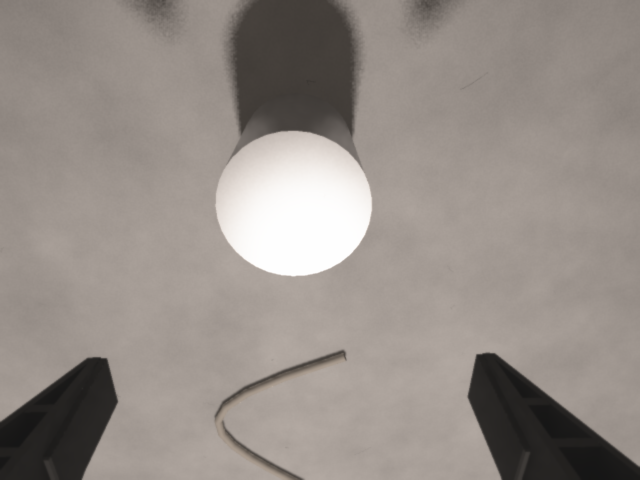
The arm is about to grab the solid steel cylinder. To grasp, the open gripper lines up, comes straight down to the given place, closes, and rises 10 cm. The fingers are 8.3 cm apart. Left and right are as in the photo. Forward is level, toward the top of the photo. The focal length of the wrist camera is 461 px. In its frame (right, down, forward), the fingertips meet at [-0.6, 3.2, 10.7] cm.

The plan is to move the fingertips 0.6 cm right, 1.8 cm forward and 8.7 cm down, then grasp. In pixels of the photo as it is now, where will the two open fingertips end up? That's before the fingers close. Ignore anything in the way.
[204, 179] and [419, 179]

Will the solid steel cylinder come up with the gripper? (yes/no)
yes

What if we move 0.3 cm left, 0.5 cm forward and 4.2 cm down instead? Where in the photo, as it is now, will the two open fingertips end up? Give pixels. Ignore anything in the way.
[151, 268] and [419, 266]
